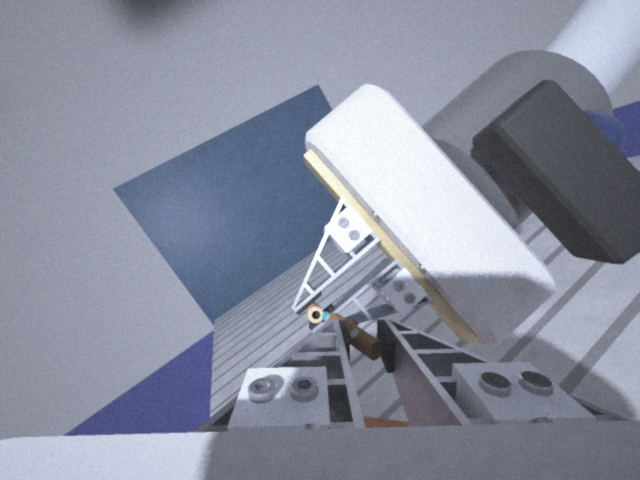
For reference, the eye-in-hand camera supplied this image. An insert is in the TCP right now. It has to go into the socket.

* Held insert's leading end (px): (325, 315)
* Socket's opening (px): (316, 315)
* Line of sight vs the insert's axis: 43°
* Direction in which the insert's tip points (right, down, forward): [-0.55, -0.18, 0.82]
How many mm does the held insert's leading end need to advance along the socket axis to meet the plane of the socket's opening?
Unclear from nearly end-on: probably 8 to 23 mm. A side view would settle it.
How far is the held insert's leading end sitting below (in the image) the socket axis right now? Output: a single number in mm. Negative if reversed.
-2.4
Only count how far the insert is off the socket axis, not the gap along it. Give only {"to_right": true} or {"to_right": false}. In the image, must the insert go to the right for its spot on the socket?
{"to_right": false}
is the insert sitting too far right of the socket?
yes
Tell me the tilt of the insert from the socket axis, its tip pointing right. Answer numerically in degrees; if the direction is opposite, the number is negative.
-29
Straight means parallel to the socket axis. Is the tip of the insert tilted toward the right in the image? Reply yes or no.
no
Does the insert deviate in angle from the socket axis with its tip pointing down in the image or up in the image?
Up
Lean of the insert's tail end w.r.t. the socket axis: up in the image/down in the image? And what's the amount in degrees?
Down, 16°
